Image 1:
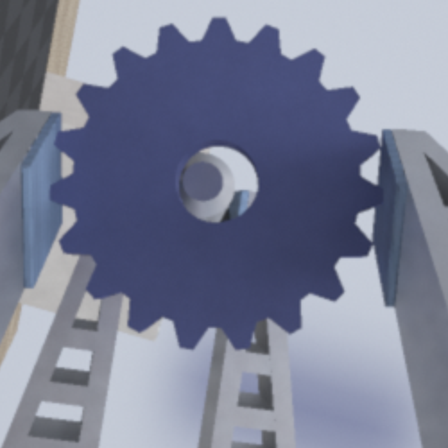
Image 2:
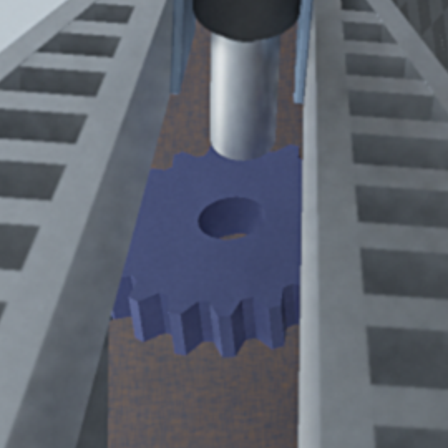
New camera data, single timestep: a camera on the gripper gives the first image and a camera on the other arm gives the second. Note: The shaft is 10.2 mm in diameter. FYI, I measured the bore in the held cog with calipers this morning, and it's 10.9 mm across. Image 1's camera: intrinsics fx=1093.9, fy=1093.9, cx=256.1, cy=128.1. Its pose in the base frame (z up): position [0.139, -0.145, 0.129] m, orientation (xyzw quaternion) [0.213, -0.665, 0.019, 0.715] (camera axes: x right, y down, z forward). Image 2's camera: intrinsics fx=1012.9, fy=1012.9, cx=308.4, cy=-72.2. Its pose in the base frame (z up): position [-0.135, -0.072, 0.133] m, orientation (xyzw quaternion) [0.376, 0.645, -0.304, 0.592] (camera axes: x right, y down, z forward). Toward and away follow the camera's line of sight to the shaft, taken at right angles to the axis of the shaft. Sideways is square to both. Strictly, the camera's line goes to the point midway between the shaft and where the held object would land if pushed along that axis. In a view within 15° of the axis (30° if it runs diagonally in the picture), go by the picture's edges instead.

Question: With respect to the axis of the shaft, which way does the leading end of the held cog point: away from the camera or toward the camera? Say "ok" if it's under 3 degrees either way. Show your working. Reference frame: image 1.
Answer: If it were straight, the held cog would be seen about 16° from end-on
It's seen about 5° from end-on
Its back end leans 16 - 5 = 11° toward the camera, so its leading end points away from the camera
Answer: Away
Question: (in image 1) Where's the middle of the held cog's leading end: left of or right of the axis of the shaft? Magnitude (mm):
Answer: Right, 2.3 mm
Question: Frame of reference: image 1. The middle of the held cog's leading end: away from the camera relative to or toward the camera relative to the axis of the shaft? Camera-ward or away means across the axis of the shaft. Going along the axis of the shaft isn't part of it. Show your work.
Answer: Image 1: leading end at [218, 185], shaft at [203, 181]
Image 2: leading end at [231, 217], shaft at [242, 146]
Let g be the gap along the axis, d the offset away from image 1's camera, and s the offset to the right in image 1
s ≈ 2.3 mm
In image 1 it looks 0.2 mm out along the axis: 0.27 g + 0.96 d - 0.02 s = 0.2
In image 2 it looks 11.3 mm out along the axis: 0.72 g - 0.68 d + 0.16 s = 11.3
Solving: g = 12.2 mm, d = -3.2 mm
Answer: Toward
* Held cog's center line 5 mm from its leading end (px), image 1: [217, 182]
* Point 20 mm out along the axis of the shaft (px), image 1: [219, 143]
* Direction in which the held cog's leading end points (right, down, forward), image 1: [-0.01, 0.14, 0.99]
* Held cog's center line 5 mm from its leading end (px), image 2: [234, 242]
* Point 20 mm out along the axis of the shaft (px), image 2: [240, 233]
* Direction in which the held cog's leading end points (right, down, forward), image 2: [-0.06, -0.93, -0.37]
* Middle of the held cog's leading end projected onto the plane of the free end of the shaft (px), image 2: [232, 162]
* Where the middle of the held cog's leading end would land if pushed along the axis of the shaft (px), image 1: [208, 206]
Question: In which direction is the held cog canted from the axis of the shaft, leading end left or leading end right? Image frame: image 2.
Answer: Left
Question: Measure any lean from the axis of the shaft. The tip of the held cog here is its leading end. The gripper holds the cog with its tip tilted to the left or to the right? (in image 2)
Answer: The tip is tilted to the left.
